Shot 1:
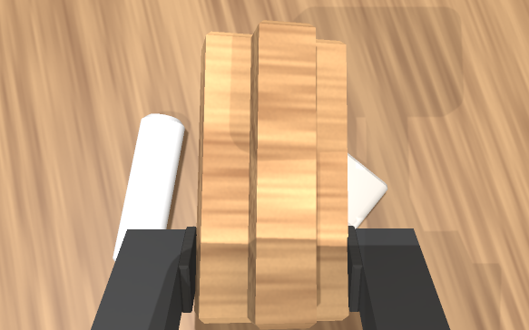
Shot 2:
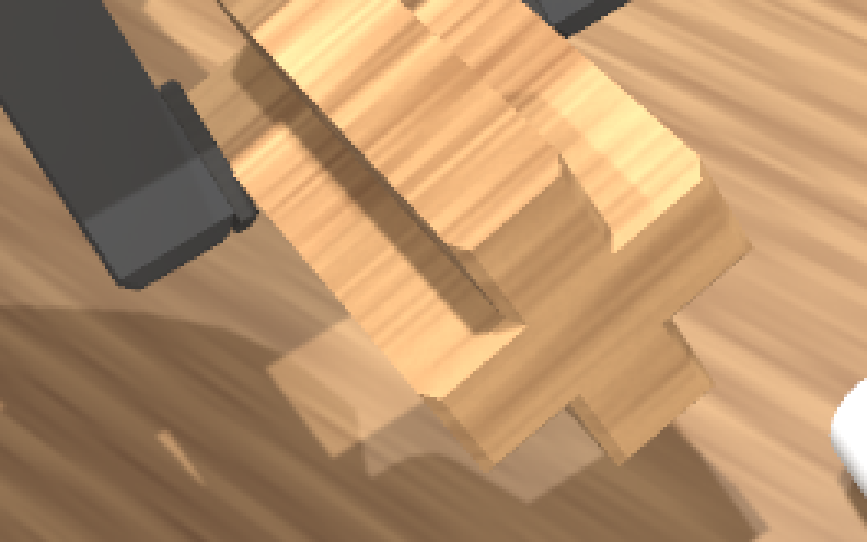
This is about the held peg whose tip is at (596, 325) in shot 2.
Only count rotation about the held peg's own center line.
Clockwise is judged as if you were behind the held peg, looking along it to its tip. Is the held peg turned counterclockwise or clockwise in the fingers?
Clockwise

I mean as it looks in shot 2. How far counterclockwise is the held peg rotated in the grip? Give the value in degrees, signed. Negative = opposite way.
11

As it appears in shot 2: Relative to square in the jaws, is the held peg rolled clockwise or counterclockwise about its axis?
Counterclockwise

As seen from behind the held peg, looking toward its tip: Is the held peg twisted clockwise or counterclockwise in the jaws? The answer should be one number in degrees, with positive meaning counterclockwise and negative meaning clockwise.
-11
